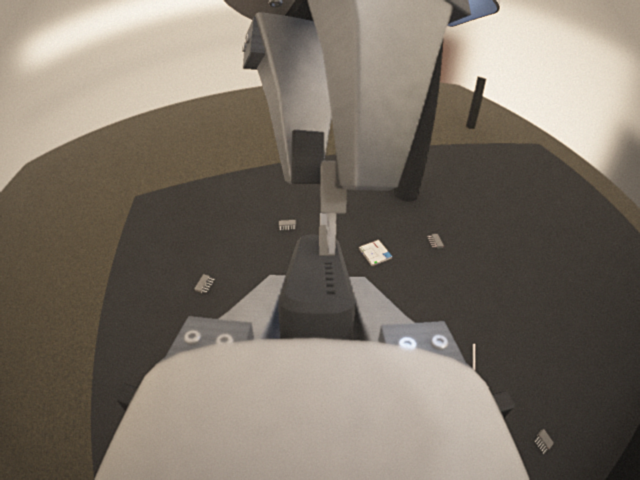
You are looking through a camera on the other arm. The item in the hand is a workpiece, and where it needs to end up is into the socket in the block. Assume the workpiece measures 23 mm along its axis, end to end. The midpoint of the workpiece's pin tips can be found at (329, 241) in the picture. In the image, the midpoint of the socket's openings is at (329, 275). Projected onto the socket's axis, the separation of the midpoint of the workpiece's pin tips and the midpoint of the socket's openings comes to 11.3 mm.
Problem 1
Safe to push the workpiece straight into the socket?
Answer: Yes. It's lined up and straight, so push it straight in.

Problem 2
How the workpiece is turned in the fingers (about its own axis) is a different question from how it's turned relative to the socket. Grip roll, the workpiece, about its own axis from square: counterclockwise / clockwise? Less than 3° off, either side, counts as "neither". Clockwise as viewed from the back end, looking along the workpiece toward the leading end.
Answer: clockwise
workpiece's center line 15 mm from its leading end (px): (331, 192)
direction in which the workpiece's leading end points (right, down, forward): [-0.02, 0.97, 0.23]
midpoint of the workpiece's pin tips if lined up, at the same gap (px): (330, 241)
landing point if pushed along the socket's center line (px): (328, 275)
